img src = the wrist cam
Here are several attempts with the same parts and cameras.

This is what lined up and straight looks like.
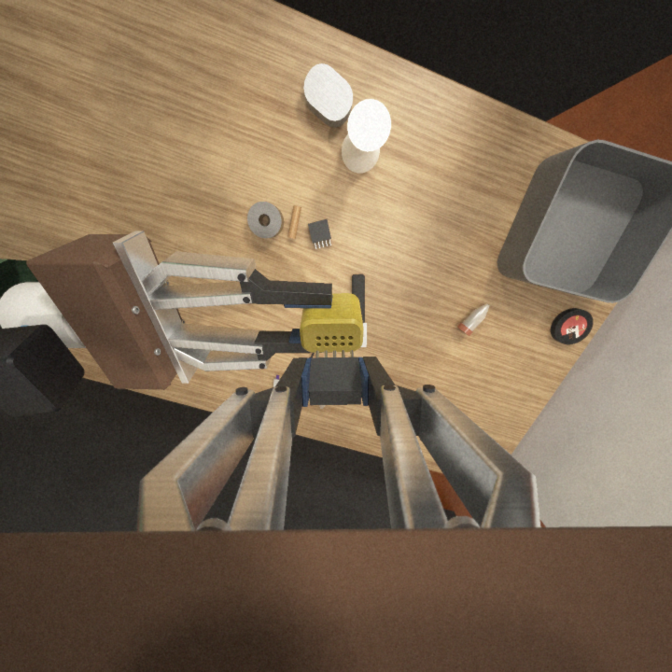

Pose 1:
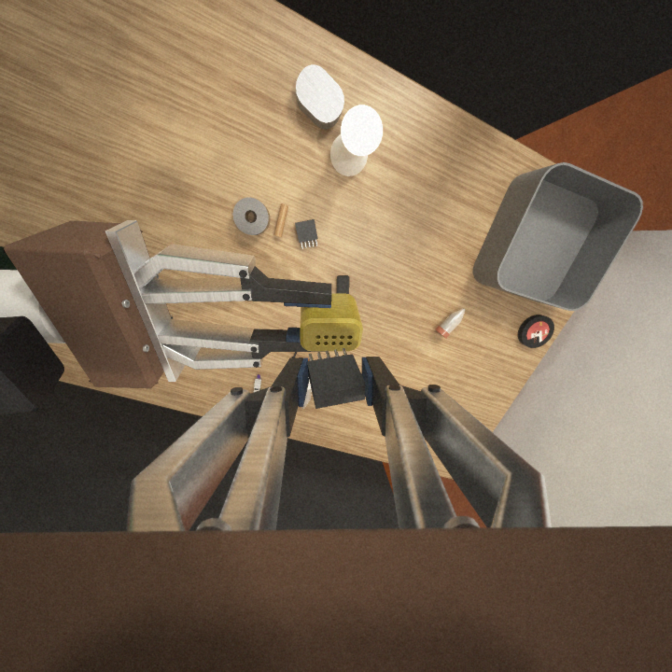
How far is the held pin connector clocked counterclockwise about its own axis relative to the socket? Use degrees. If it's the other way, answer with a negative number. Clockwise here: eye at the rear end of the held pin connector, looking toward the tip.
4
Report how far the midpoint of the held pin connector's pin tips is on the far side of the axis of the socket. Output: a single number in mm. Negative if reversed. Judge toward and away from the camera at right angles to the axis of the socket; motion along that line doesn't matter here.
-2
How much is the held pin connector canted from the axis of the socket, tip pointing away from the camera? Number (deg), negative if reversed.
-1
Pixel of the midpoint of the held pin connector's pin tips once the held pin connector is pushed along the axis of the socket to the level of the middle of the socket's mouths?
x=325, y=339

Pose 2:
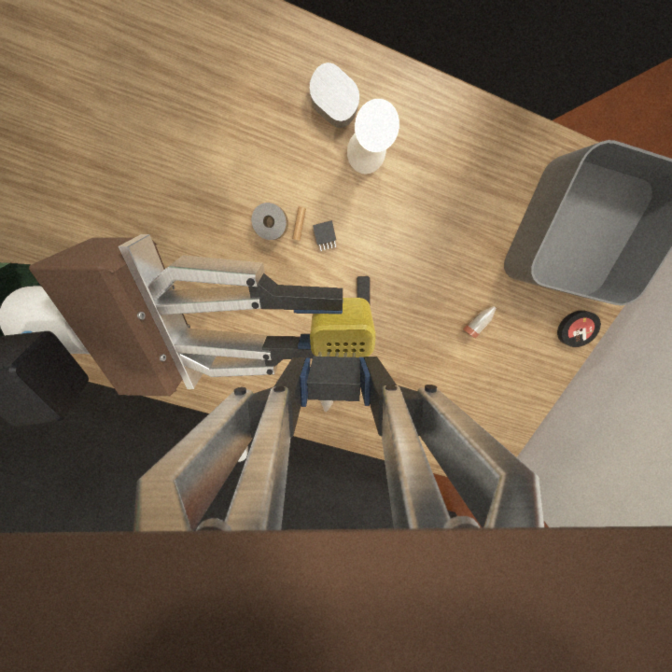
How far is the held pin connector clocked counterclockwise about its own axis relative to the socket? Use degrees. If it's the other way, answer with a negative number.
0
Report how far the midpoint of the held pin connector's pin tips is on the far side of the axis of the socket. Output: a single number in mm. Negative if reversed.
1
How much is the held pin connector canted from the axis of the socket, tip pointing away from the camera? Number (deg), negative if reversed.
10
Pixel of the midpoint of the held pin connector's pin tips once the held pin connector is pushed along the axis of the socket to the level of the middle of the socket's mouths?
x=336, y=350

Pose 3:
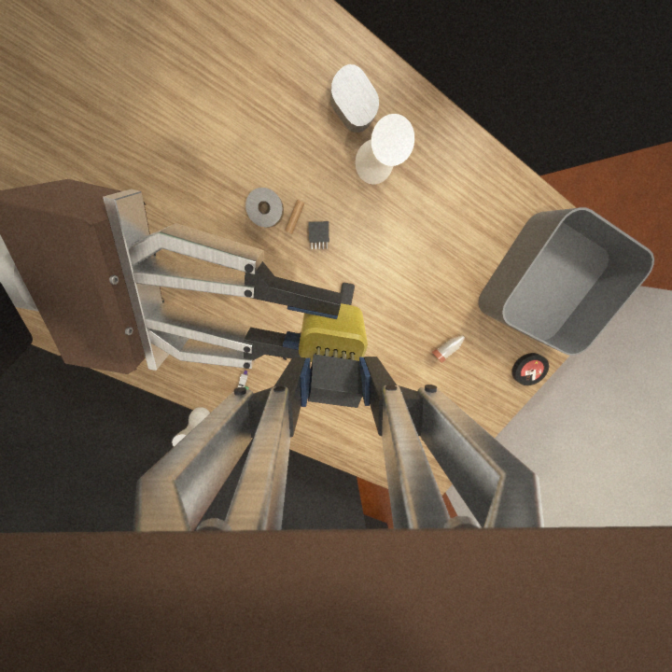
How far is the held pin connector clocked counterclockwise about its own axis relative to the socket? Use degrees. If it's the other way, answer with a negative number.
0
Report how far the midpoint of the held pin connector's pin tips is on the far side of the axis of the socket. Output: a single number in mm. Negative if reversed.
0
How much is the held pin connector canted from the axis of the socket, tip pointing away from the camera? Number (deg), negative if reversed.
0
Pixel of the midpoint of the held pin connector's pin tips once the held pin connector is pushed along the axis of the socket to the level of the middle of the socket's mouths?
x=334, y=354

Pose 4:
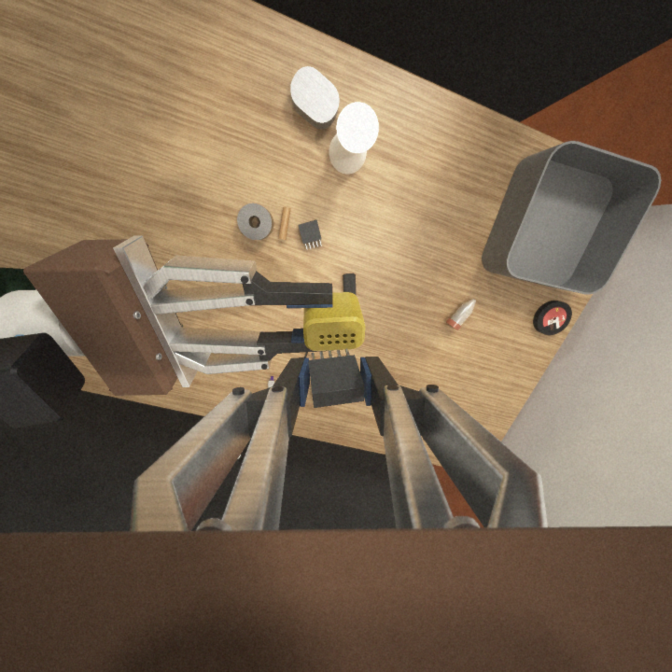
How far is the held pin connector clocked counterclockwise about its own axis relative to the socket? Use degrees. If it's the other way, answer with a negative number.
1
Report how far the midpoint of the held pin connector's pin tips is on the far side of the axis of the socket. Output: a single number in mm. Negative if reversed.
-3
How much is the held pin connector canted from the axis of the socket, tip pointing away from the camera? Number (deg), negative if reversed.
0
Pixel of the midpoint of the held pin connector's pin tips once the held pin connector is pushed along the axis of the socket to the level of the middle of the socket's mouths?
x=328, y=337

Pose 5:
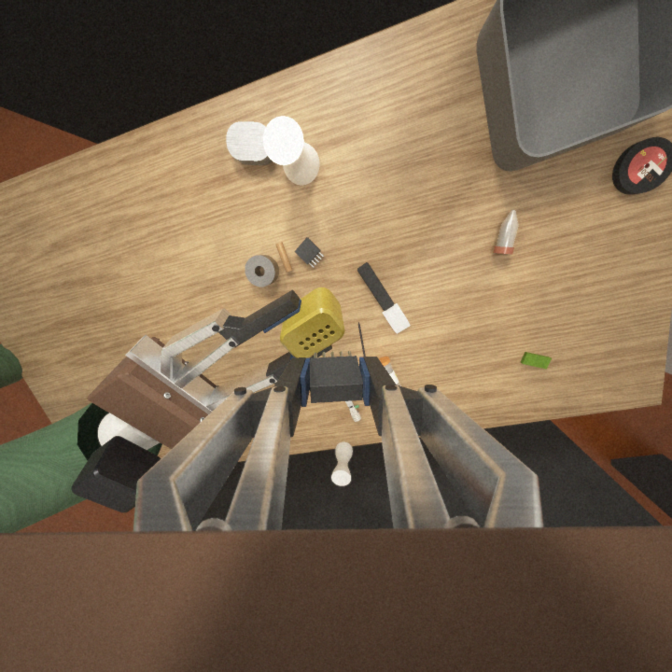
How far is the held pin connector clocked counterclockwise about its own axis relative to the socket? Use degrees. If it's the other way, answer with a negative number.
-33
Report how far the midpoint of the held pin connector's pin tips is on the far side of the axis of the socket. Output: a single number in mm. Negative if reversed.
5
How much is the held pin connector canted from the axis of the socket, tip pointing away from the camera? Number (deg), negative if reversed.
3
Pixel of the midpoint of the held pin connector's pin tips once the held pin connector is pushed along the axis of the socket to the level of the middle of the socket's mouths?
x=331, y=343
